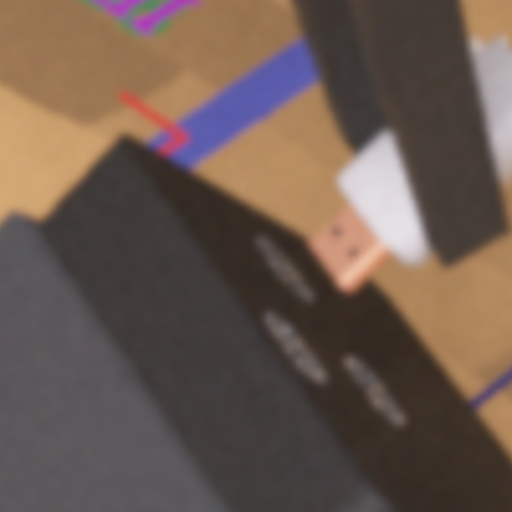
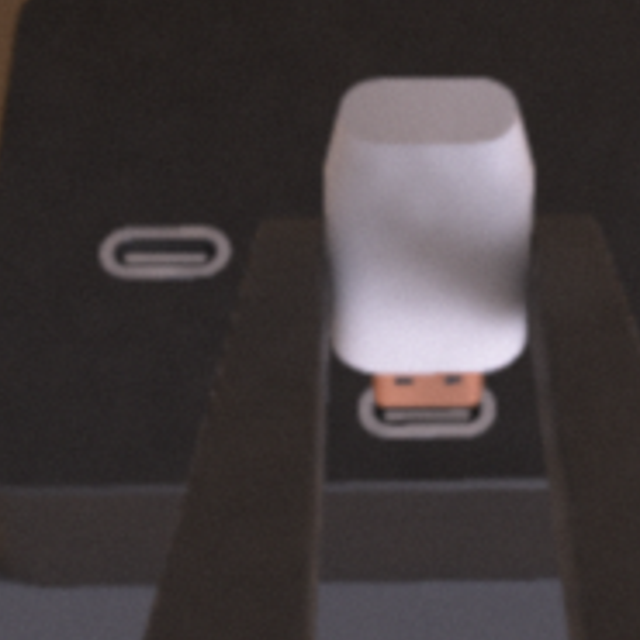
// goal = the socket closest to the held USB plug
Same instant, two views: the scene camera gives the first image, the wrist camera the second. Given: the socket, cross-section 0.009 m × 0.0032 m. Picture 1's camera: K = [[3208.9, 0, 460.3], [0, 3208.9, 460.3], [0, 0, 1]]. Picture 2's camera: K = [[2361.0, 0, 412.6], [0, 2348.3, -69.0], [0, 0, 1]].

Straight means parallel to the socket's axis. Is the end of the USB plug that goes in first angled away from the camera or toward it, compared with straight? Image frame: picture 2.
toward
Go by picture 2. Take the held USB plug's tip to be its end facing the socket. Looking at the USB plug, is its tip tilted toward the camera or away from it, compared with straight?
toward
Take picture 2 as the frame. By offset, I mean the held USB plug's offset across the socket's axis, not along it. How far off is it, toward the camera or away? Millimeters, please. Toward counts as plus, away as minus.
+5.3 mm
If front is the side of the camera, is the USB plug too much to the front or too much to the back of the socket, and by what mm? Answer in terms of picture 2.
Too much to the front, 5.3 mm.
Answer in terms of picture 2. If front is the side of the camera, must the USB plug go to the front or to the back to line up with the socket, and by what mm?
To the back, 5.3 mm.
